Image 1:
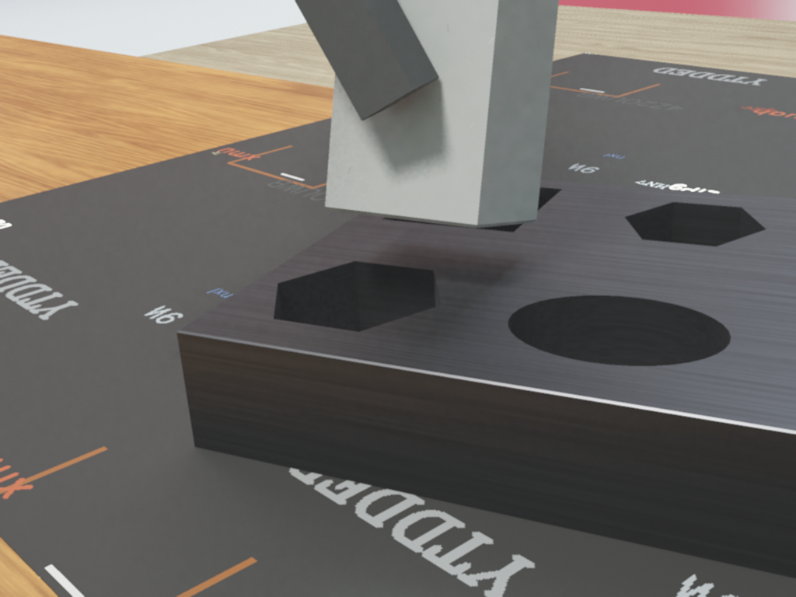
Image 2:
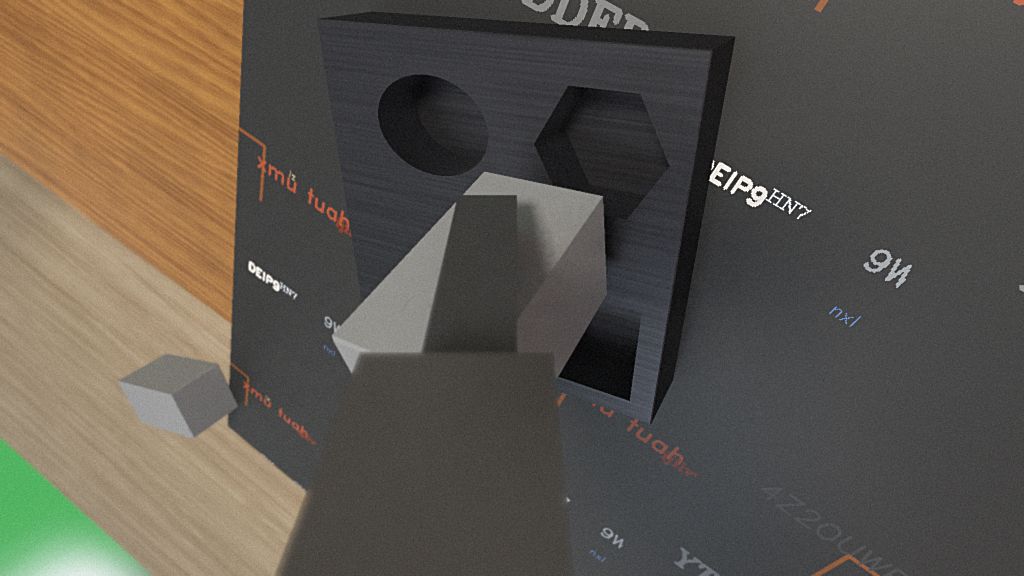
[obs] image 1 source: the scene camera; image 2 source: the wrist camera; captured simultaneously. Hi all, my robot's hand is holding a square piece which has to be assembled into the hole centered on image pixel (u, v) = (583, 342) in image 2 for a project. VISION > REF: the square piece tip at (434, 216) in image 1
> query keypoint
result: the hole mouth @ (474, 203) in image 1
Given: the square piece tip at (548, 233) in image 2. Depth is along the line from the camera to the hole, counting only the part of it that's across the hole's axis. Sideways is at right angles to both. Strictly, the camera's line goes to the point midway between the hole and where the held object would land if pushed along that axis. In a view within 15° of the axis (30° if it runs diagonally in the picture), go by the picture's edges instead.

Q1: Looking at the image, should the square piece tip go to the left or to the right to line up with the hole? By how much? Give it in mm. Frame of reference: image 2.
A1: right, 31.6 mm

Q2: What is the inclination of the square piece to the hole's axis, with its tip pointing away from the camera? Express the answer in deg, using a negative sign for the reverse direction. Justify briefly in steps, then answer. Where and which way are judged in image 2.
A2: Tip at (548, 233)
10 mm back along its center line: (532, 254)
If it were straight, that would be at (532, 246)
The difference has a component of 7.1 px further from the camera
At about 2.85 px/mm, that's 7.1 / 2.85 = 2.5 mm
Its tail end leans asin(2.5 / 10) = 14° that way, so its tip points nearer to the camera
Answer: -14

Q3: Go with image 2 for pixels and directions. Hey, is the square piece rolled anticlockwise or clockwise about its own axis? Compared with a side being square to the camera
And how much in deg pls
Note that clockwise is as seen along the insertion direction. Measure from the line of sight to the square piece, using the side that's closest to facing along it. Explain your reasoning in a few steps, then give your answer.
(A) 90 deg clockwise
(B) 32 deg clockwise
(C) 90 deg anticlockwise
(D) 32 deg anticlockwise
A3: Across its tip, its midline runs from (498, 220) to (603, 246)
Square to the camera, that would run from (501, 197) to (596, 268)
So it's rolled about 32° anticlockwise
Answer: D

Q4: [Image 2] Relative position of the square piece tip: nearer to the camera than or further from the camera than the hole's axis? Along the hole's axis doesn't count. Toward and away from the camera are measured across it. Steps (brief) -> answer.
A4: Image 2: tip at (548, 233), hole at (583, 342)
Image 1: tip at (434, 216), hole at (474, 203)
Let g be the gap along the axis, d the offset away from image 2's camera, and s the offset to the right in image 2
s ≈ -31.6 mm
In image 2 it looks -19.2 mm out along the axis: 0.65 g + 0.75 d + 0.09 s = -19.2
In image 1 it looks -2.5 mm out along the axis: 0.95 g + 0.17 d + 0.26 s = -2.5
Solving: g = 11.7 mm, d = -32.0 mm
Answer: nearer
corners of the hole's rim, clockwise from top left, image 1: (381, 219), (440, 179), (562, 189), (513, 232)
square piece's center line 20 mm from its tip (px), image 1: (441, 127)
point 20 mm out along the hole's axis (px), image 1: (471, 130)
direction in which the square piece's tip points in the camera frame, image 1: [-0.08, 0.99, 0.15]
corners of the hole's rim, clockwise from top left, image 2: (537, 282), (641, 311), (629, 401), (534, 368)
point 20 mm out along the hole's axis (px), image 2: (558, 375)
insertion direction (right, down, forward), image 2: [0.48, -0.45, 0.75]
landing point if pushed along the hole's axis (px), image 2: (565, 219)
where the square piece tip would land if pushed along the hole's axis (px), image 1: (436, 263)

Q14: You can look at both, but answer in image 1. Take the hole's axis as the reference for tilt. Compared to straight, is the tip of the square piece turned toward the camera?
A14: Yes

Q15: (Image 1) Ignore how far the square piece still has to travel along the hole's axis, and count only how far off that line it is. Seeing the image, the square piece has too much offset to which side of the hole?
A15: The left

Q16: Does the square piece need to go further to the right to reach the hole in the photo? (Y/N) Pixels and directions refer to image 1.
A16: Y
